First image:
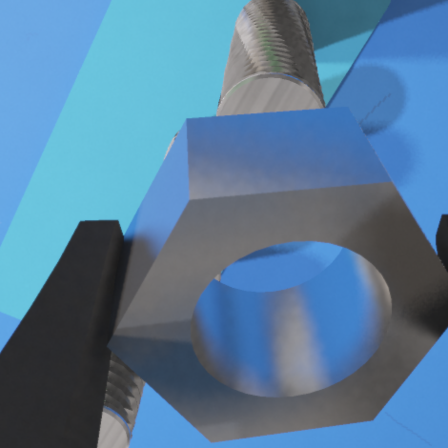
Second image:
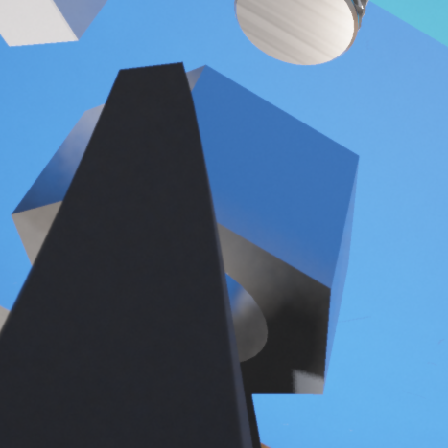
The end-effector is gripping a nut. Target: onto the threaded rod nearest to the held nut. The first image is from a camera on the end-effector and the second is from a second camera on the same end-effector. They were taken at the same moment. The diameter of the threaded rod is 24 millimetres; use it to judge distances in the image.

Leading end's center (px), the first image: [270, 227]
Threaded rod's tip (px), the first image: [271, 127]
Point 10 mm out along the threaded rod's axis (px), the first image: [271, 148]
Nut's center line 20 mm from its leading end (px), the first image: [292, 322]
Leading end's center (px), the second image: [218, 187]
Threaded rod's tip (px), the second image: [293, 20]
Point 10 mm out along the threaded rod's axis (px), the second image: [277, 57]
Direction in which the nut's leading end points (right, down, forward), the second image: [0.34, -0.62, 0.71]
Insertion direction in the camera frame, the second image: [0.37, -0.71, 0.60]
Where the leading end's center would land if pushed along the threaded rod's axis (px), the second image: [291, 20]
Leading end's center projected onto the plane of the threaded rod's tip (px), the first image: [271, 126]
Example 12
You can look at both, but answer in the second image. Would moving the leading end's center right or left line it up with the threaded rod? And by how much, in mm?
0 mm
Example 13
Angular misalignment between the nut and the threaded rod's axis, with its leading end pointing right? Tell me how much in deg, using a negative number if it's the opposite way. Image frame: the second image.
0
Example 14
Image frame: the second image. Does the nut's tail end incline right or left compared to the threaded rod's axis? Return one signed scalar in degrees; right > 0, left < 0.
0
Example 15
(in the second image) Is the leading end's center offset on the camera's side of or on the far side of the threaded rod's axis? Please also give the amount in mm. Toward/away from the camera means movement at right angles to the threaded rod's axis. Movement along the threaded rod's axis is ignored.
0 mm
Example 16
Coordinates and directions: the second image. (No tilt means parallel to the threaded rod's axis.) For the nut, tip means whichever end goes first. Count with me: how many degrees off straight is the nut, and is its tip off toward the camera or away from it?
9 degrees, away from the camera.
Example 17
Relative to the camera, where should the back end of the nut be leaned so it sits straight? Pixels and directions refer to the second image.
Away from the camera
